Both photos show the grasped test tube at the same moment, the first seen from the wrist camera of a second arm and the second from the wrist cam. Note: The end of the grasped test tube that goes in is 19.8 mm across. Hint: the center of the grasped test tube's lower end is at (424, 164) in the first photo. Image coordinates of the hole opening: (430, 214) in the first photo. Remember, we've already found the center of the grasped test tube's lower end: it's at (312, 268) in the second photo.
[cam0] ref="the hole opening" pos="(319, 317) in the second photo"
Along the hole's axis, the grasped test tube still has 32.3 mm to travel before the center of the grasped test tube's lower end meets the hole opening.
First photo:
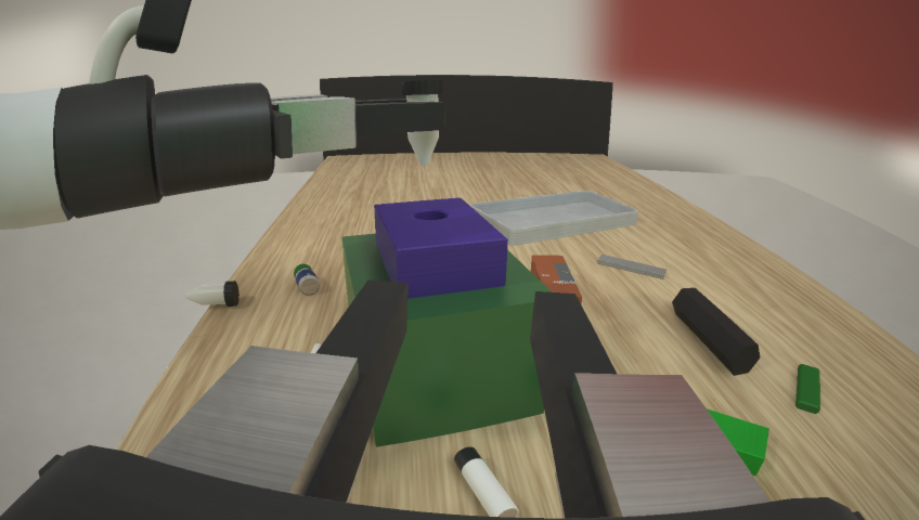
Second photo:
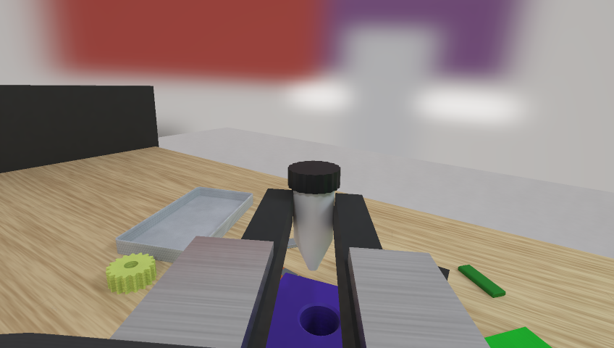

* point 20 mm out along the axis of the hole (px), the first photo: (430, 184)
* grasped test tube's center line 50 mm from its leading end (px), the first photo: (422, 87)
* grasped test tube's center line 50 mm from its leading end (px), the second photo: (314, 175)
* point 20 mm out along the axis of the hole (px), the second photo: (322, 287)
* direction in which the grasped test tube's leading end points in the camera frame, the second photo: [-0.01, 0.96, 0.29]
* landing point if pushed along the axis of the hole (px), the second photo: (309, 318)
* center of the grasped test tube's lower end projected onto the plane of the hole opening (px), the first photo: (424, 212)
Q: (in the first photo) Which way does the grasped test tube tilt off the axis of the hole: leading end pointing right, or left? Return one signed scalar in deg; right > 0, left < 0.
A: 1
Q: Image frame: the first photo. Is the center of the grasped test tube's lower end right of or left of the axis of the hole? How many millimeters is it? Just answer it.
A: left, 4.0 mm
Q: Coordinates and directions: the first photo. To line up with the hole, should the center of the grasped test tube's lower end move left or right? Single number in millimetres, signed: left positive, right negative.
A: -4.0
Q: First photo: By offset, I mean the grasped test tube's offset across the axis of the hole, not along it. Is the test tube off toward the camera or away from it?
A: away
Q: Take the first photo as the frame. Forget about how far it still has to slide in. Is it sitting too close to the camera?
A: No
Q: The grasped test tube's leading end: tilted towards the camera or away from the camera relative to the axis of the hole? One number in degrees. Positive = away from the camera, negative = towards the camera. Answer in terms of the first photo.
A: -2
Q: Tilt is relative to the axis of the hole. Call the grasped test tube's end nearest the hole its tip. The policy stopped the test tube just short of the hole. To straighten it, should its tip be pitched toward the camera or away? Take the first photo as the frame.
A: Its tip should be pitched away from the camera.
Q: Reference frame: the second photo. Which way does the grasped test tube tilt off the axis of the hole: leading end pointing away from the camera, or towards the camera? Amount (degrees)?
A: 0°
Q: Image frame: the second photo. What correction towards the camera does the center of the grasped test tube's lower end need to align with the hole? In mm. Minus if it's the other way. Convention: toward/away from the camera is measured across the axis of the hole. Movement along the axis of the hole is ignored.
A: -1.6
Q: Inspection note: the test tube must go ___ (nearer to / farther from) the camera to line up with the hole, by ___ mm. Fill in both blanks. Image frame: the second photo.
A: Farther from, 1.6 mm
